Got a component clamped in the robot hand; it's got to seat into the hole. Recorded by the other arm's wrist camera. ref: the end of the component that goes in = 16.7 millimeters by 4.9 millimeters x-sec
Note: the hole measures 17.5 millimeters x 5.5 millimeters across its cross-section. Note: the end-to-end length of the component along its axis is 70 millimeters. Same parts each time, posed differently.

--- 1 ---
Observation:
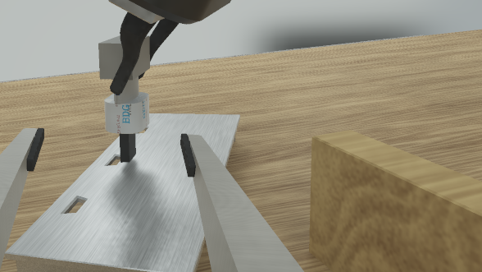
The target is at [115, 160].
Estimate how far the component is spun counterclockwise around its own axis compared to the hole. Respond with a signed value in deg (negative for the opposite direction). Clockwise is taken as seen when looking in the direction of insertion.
0

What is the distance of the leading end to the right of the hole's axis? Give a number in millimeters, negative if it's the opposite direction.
8.3
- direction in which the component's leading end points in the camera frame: [0.03, 0.97, 0.24]

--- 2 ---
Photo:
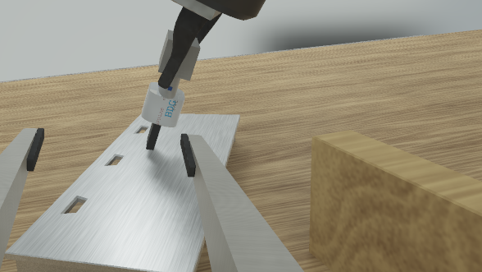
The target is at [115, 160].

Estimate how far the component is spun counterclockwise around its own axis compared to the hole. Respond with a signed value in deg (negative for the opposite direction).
13

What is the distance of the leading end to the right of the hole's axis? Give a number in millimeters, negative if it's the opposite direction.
22.1
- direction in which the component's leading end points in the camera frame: [-0.26, 0.92, 0.30]

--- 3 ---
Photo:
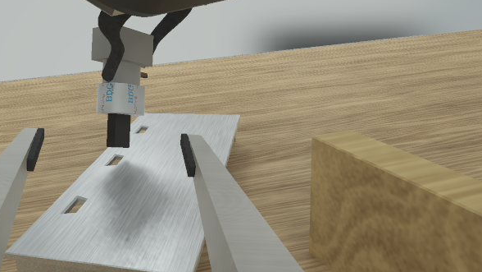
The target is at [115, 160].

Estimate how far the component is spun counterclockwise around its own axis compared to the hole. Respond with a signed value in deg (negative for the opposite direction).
-24

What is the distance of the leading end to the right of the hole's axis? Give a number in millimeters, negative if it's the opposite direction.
3.0
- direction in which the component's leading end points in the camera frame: [-0.04, 0.99, -0.09]

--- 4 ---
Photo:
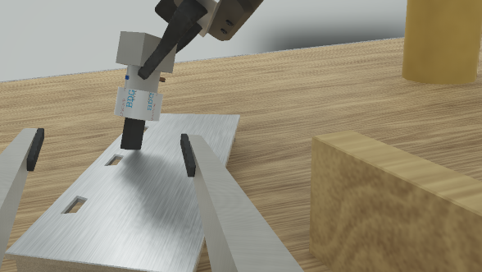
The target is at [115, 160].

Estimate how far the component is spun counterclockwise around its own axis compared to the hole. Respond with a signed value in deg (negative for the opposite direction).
-21

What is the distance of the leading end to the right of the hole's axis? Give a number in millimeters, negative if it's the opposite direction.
10.5
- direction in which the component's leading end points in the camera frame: [-0.16, 0.99, 0.02]

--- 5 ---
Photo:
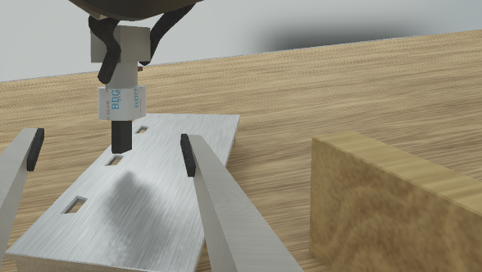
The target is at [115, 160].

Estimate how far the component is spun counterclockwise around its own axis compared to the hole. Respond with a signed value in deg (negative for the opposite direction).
-11

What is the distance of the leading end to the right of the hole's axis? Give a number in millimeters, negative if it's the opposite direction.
5.0
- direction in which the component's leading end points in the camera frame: [0.01, 0.99, 0.11]

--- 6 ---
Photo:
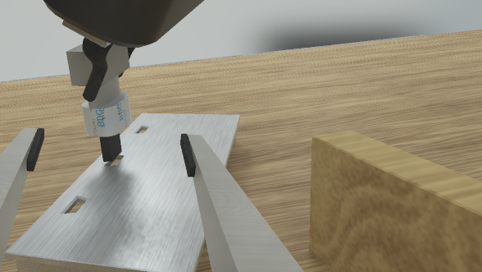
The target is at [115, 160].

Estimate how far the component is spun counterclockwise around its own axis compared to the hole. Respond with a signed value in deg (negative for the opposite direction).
-9

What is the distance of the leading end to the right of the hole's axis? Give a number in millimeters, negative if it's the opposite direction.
-0.7
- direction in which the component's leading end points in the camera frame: [0.12, 0.93, 0.34]

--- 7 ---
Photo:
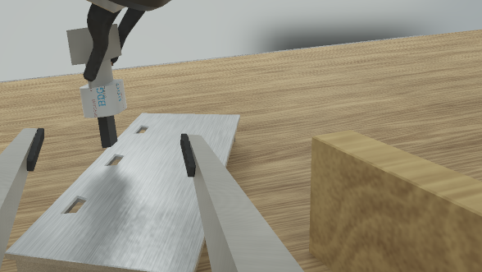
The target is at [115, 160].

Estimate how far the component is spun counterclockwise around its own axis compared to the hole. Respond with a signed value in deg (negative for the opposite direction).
2

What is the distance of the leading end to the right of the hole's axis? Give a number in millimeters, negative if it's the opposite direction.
-1.9
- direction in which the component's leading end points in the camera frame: [0.14, 0.98, 0.15]
